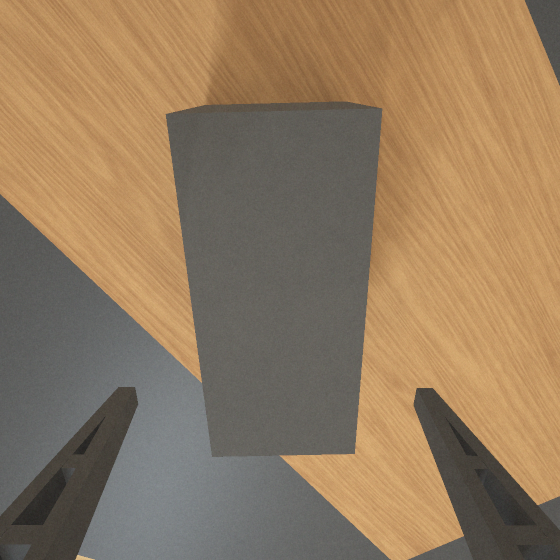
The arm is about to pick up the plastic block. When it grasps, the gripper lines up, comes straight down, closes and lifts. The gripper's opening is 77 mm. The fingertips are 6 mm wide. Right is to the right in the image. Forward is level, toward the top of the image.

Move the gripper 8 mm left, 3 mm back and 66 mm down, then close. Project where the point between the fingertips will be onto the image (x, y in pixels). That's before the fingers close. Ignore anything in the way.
(258, 294)

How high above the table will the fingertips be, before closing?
48 mm

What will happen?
A finger hits the plastic block on the way in.

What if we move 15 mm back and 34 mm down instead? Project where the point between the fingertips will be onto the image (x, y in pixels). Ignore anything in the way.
(276, 364)

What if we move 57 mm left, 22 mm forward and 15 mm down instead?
(78, 298)

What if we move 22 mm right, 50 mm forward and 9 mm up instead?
(384, 235)

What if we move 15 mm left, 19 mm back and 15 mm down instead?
(232, 409)

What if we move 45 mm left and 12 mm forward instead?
(106, 360)

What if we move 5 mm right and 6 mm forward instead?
(294, 378)

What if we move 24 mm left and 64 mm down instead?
(219, 290)

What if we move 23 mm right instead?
(359, 395)
